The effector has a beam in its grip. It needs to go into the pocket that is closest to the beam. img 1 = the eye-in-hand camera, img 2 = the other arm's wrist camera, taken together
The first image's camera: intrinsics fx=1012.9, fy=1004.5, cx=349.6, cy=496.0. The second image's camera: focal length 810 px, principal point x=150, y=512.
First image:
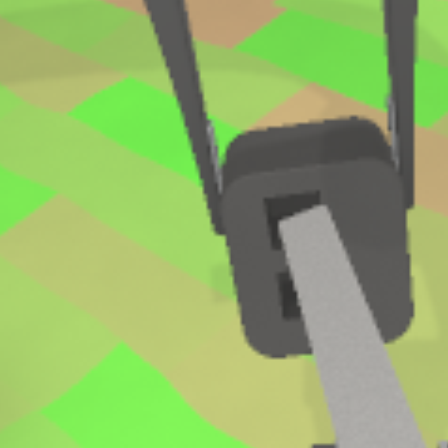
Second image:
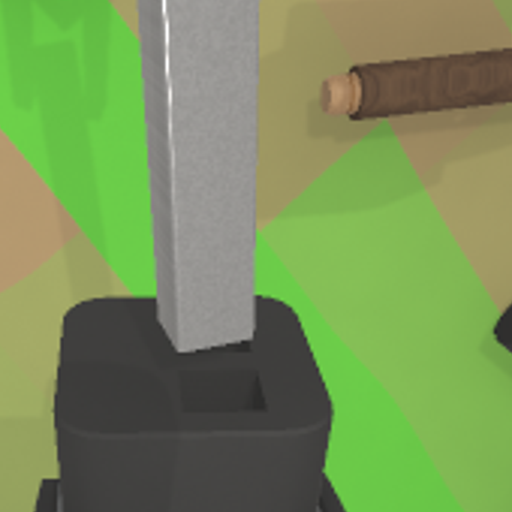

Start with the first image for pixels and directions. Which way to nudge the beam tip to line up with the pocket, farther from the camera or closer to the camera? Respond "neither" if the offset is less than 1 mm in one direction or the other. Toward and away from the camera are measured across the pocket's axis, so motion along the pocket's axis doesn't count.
neither

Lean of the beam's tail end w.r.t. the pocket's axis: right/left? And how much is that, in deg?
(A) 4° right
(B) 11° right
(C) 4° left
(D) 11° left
A

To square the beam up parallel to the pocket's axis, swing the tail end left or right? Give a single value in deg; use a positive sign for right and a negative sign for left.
-4

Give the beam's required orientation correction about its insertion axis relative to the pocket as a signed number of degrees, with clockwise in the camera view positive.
13°

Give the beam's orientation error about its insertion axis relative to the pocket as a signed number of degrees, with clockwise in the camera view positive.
-13°

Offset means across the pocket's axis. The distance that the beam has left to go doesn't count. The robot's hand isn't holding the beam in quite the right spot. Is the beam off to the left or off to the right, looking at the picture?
It's off to the right.

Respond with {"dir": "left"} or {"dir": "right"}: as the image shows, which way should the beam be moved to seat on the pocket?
{"dir": "left"}

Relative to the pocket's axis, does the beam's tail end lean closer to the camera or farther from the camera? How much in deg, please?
Closer, 2°
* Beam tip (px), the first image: x=310, y=236
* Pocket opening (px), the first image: x=295, y=221
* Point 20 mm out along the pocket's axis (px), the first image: x=299, y=259
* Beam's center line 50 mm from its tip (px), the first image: x=346, y=342
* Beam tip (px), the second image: x=204, y=327
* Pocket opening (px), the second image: x=221, y=390
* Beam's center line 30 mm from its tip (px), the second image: x=198, y=68
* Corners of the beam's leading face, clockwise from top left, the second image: x=157, y=317, x=229, y=303, x=255, y=338, x=178, y=353
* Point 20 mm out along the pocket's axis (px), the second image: x=230, y=245
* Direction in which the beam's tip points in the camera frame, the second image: [0.07, 0.75, 0.66]
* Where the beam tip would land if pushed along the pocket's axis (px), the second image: x=201, y=390
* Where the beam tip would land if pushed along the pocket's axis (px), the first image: x=308, y=219
